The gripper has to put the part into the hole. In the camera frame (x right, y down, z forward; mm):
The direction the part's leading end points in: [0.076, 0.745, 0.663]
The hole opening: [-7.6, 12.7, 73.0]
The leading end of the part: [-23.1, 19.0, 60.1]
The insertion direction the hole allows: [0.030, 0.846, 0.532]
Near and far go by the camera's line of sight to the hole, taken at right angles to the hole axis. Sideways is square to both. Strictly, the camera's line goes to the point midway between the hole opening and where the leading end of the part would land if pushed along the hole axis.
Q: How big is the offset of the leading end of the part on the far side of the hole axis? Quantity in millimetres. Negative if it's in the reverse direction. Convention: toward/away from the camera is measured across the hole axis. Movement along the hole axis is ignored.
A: -8.4
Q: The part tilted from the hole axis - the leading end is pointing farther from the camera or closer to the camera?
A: farther
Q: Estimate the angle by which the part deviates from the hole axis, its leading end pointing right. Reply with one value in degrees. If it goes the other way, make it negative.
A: 6
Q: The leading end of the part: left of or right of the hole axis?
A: left
